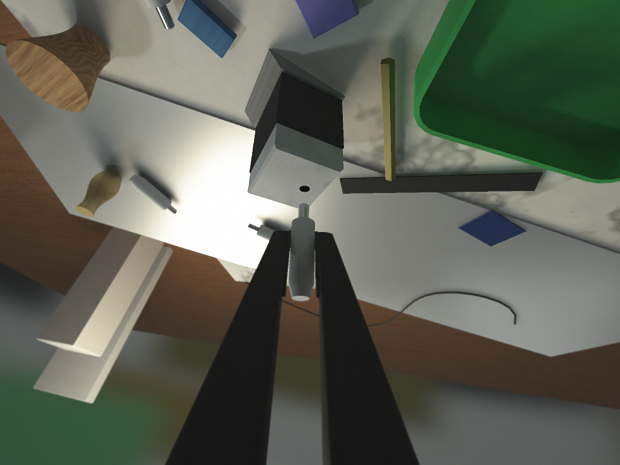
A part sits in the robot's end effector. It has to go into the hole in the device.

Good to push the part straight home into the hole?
Yes. It's lined up and straight, so push it straight in.
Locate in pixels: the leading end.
(304, 205)
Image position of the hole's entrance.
(304, 188)
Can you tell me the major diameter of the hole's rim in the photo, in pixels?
11 px
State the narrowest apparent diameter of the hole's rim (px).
7 px
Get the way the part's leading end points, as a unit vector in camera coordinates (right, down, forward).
[0.02, -0.87, 0.49]
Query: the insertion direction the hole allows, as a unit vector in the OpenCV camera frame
[0.02, -0.87, 0.49]
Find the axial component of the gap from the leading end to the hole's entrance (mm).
10 mm
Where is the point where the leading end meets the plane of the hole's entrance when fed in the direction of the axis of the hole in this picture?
(304, 188)
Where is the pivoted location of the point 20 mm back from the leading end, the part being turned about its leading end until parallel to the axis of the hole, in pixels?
(302, 239)
